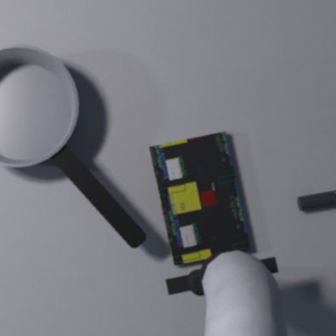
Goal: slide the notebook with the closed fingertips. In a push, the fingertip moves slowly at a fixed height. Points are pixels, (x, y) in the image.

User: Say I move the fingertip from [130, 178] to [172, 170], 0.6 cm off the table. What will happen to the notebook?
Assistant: It slides, and turns clockwise by about 15° (seen from above).
